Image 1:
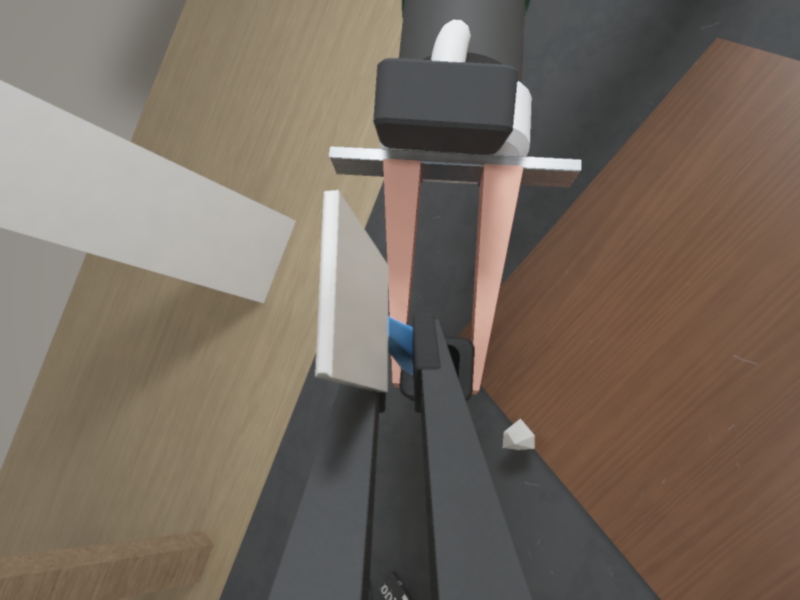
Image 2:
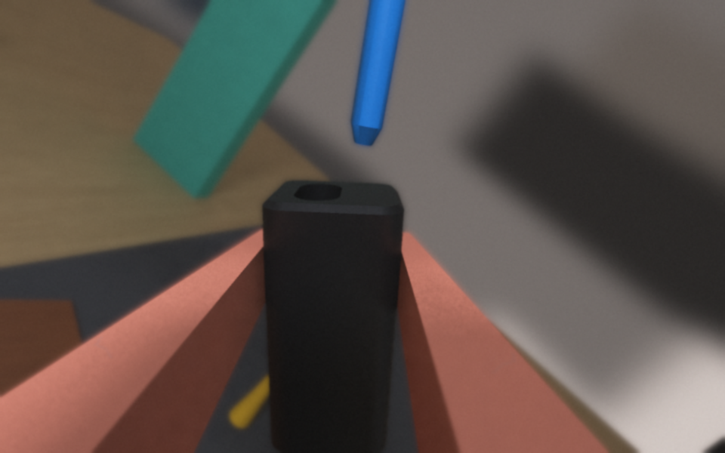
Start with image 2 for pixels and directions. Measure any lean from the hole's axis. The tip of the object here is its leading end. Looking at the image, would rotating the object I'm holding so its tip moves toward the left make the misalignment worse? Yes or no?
Yes
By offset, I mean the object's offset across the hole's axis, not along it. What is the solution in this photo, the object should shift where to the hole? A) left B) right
A
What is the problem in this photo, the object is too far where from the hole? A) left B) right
B
